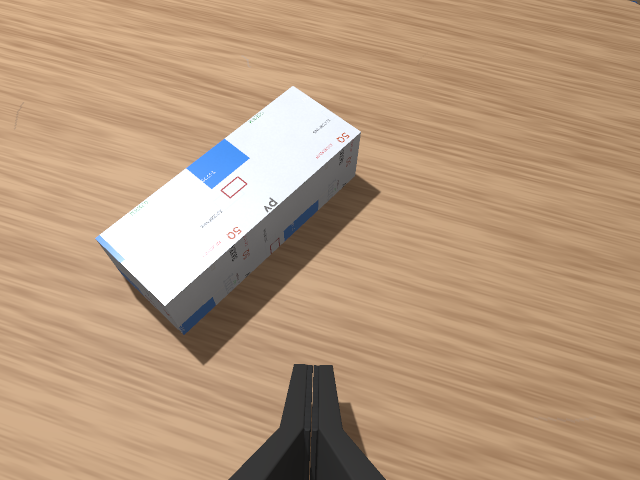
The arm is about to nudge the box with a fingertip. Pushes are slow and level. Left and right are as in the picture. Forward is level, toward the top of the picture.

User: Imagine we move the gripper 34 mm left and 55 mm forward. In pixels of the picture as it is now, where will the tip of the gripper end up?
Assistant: (221, 237)

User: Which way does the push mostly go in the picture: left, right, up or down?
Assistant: up

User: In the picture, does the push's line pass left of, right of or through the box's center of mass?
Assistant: Left of it

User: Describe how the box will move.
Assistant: It slides, and turns clockwise by about 20° (seen from above).
